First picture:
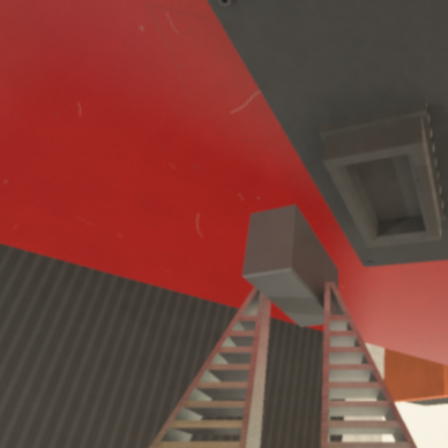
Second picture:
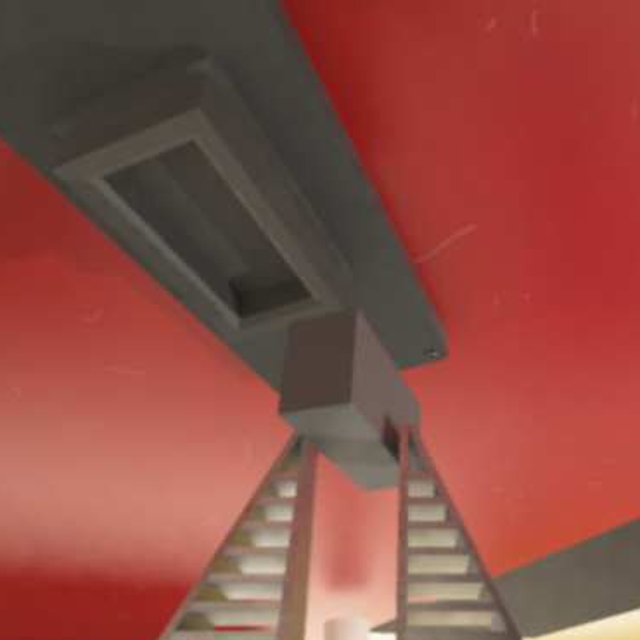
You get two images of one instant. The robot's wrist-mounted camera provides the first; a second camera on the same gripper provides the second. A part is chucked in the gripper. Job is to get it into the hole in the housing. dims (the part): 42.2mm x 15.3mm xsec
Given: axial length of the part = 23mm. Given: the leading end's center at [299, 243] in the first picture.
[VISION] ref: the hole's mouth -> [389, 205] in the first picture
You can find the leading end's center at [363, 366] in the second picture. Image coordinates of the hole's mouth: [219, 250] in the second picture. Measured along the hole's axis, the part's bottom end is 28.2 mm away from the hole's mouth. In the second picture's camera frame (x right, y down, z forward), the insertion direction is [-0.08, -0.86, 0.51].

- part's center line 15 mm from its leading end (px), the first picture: [297, 280]
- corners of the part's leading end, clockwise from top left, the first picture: [253, 213], [294, 204], [336, 267], [303, 272]
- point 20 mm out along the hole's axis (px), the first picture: [388, 247]
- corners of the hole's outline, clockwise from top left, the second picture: [98, 183], [192, 145], [313, 301], [239, 324]
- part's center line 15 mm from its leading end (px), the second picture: [359, 422]
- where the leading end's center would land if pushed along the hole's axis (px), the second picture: [360, 278]
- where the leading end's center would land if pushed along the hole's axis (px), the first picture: [308, 181]
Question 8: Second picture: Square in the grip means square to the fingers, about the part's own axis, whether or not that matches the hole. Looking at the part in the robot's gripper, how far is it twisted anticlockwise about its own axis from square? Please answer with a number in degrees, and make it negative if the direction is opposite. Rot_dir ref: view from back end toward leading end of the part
18
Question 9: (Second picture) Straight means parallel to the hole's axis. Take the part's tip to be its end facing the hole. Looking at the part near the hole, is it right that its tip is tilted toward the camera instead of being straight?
Yes
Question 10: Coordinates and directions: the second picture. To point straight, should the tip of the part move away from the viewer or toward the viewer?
away
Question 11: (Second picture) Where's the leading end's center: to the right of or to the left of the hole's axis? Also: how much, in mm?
34.6 mm right
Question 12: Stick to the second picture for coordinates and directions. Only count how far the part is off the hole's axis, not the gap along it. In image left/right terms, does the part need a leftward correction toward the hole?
Yes
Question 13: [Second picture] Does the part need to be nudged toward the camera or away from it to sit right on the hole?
Toward it
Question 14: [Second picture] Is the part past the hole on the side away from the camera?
Yes
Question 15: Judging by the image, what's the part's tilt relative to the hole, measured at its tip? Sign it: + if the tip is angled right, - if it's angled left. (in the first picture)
-4°
